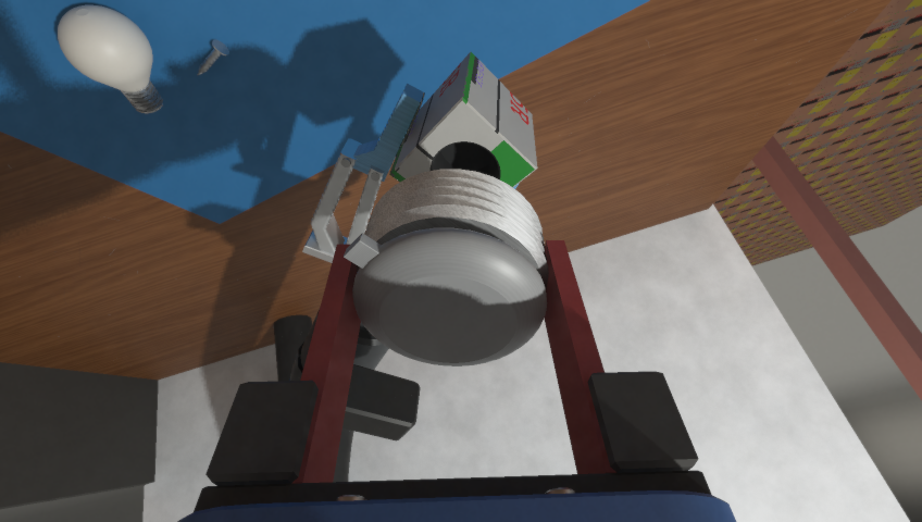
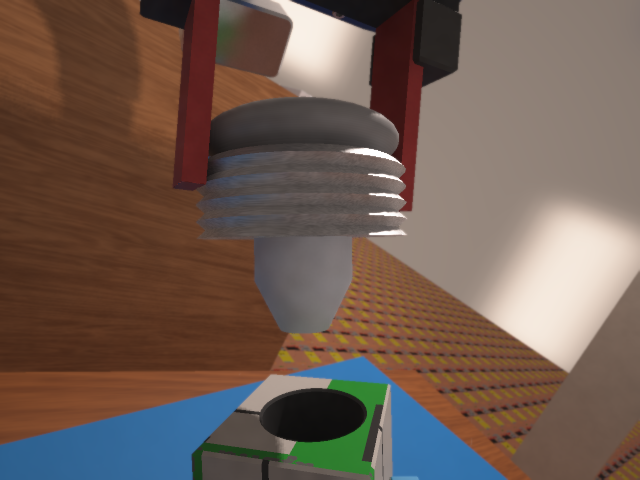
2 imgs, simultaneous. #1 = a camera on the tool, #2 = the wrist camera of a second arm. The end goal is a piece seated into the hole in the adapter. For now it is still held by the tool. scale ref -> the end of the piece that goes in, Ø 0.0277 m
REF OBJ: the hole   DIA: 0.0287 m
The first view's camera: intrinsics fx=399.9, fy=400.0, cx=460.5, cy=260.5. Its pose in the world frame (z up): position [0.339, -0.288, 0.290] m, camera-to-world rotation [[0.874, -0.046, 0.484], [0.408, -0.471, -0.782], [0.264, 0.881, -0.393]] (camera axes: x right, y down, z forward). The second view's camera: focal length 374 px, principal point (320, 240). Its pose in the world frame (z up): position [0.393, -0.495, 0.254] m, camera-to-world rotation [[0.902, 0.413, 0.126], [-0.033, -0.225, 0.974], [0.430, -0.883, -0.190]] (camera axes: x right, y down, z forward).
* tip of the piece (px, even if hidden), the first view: (458, 202)
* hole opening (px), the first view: (465, 174)
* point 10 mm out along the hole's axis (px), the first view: (463, 187)
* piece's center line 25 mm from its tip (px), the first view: (455, 244)
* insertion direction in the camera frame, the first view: [0.08, -0.70, 0.71]
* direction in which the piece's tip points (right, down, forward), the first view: [0.05, -0.68, 0.73]
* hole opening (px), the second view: (313, 411)
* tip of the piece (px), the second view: (304, 327)
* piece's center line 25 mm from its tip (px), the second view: (303, 240)
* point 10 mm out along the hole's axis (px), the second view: (312, 376)
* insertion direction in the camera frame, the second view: [0.03, 1.00, 0.04]
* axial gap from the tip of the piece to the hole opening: 23.4 mm
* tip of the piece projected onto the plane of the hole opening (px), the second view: (307, 408)
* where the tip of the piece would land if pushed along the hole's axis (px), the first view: (463, 168)

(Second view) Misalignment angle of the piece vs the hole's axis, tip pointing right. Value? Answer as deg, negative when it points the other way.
-1

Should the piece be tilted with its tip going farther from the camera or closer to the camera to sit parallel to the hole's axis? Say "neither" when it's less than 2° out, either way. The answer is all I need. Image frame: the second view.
farther

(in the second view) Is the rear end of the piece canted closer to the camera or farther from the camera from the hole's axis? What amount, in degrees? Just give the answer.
3° farther

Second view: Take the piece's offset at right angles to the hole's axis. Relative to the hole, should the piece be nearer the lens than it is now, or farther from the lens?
Nearer

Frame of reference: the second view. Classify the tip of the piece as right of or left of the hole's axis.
left

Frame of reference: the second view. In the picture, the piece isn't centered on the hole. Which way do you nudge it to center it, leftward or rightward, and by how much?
Rightward, 1.7 mm
